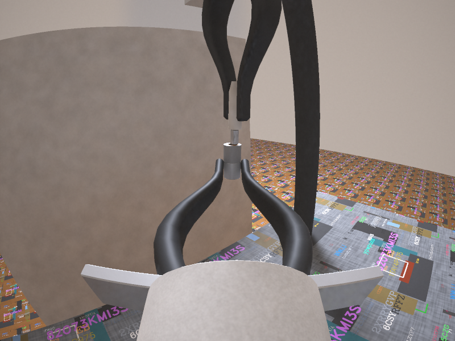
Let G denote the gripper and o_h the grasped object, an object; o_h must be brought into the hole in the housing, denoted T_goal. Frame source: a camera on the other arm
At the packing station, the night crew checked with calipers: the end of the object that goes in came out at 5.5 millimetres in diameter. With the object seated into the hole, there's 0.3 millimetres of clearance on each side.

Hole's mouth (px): (232, 144)
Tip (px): (234, 144)
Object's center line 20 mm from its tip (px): (235, 115)
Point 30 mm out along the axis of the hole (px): (233, 101)
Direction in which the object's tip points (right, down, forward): [-0.02, 0.94, 0.33]
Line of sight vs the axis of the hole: 78°
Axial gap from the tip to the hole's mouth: 0.2 mm
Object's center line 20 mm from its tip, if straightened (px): (234, 115)
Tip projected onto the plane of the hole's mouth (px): (234, 144)
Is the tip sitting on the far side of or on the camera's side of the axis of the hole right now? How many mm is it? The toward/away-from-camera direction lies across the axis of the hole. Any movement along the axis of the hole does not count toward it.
Hard to tell from this view: somewhere between 13.0 mm to the camera's side and 2.0 mm to the far side. A closer look or another angle would help.
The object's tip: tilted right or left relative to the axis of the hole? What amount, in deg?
1° left
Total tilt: 1°
